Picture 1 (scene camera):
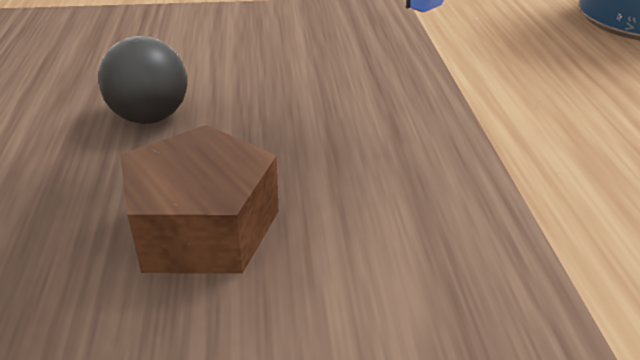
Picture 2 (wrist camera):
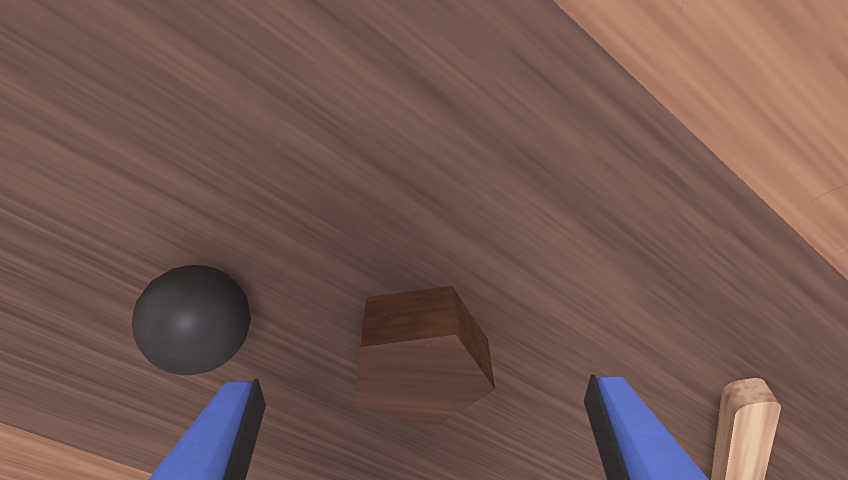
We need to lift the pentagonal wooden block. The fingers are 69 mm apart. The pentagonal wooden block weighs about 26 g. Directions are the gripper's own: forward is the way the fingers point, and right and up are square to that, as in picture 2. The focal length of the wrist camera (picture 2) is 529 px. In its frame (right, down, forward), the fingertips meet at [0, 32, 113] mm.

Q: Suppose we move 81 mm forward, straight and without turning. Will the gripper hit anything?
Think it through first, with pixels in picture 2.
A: Path of the gripper's tip: [424, 389] to [422, 192]
Height above the table: 74 mm to -7 mm
After 75 mm, a finger hits the table at [530, 190].
Answer: Yes.

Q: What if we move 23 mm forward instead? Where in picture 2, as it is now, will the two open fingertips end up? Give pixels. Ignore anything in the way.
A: [284, 316] and [563, 313]

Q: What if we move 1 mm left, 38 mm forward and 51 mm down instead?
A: [315, 395] and [525, 393]
